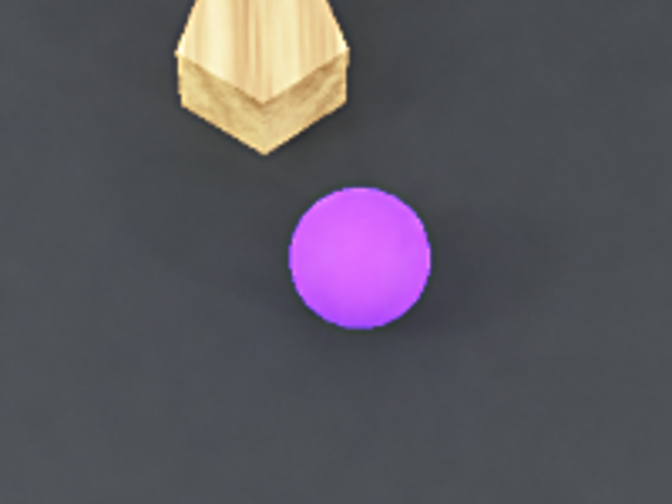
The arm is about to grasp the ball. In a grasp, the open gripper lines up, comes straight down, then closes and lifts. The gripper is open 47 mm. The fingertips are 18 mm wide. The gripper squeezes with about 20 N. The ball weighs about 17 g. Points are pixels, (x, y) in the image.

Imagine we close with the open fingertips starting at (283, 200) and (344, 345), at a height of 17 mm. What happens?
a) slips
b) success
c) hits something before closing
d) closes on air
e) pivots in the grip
b
